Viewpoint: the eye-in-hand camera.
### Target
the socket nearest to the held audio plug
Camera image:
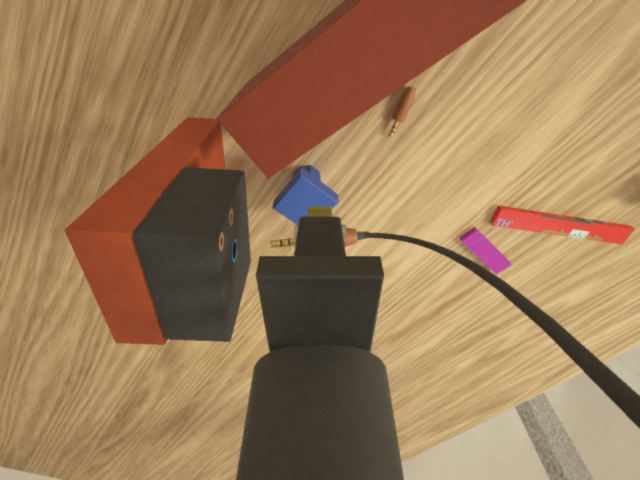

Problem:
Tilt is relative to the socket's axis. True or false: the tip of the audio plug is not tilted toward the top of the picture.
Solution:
True
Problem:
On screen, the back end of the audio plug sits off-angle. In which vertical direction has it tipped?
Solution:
Up
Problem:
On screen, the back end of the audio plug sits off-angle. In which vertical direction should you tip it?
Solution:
Down
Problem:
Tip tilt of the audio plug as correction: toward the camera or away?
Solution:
As correction, the tip should be tilted 4.0° away from the camera.
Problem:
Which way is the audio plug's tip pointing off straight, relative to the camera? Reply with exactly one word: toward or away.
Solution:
toward
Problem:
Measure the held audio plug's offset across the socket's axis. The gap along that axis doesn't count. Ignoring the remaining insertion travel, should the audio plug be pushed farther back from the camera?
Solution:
Yes.
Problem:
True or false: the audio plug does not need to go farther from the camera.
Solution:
False
